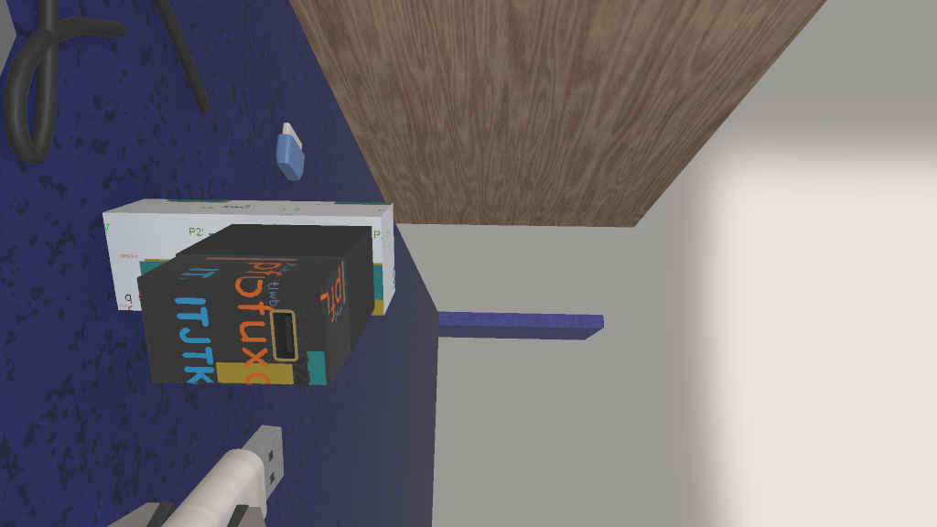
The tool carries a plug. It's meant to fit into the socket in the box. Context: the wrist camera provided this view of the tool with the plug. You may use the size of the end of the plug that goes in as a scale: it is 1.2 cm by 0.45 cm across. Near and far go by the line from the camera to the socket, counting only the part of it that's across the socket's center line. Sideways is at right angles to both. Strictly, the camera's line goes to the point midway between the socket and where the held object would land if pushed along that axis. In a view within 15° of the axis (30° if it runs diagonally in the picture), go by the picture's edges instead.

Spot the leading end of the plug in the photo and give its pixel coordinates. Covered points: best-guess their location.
(273, 450)
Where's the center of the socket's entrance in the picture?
(284, 335)
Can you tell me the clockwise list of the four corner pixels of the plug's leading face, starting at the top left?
(261, 424), (281, 426), (284, 475), (264, 472)
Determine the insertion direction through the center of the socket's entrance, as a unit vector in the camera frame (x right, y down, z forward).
[0.03, -0.28, 0.96]
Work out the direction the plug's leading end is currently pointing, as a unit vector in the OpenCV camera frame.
[0.13, -0.28, 0.95]
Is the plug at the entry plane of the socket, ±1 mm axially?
no
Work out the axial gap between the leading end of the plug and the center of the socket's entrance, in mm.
24.8
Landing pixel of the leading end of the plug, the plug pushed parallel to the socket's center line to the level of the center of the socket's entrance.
(306, 393)
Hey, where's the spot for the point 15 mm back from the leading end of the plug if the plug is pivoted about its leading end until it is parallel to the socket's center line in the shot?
(246, 495)
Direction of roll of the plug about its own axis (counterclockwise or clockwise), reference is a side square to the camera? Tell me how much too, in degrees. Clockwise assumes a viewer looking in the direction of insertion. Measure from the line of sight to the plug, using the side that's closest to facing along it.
34 degrees counterclockwise
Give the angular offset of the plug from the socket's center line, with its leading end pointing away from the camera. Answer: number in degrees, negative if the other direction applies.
-3
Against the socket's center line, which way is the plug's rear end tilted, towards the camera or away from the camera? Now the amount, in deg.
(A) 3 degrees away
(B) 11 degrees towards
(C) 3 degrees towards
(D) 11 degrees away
A
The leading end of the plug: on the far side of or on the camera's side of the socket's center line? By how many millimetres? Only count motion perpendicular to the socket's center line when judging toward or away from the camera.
10.3 mm to the far side
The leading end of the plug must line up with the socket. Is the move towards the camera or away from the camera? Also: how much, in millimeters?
10.3 mm towards
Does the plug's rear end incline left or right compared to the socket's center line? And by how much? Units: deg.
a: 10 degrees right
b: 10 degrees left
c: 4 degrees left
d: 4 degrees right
c
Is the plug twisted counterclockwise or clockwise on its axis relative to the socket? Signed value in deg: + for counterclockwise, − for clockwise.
-2
